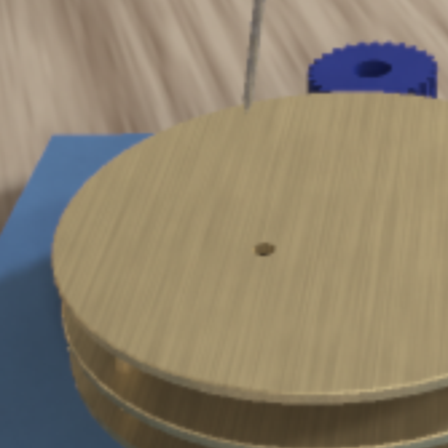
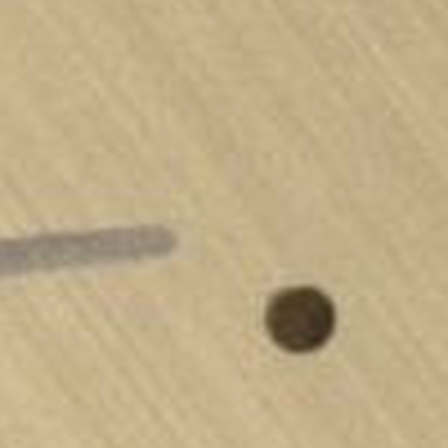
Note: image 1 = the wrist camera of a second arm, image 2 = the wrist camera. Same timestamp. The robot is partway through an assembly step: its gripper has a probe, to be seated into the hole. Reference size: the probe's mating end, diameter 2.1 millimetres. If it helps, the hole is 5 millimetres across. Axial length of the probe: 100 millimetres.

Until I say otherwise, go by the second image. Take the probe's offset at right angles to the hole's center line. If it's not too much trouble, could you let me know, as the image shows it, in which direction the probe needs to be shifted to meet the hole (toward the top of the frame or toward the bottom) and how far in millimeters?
Toward the bottom of the frame, 2.4 mm
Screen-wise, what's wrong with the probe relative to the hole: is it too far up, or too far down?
It's too far up on the screen.
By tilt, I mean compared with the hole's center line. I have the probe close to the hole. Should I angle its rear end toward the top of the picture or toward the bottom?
Top
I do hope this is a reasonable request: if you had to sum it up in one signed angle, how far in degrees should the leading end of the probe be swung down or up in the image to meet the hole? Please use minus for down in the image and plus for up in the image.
-7.2°
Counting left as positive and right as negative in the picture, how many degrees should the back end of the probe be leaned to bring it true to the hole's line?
-6.3°
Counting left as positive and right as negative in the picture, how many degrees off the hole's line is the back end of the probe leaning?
6.3°
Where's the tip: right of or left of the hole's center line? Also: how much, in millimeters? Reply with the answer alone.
0.2 mm left
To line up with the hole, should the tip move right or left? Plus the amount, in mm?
0.2 mm right
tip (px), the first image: [246, 114]
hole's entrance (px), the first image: [263, 249]
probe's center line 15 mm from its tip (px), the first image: [254, 43]
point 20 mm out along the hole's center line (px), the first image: [258, 168]
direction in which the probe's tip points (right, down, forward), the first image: [-0.04, 0.77, 0.64]
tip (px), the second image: [176, 239]
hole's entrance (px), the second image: [300, 318]
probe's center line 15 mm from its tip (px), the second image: [76, 250]
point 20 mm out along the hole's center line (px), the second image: [234, 298]
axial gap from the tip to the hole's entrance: 33.7 mm
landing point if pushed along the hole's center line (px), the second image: [297, 283]
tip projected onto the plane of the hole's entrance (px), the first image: [256, 254]
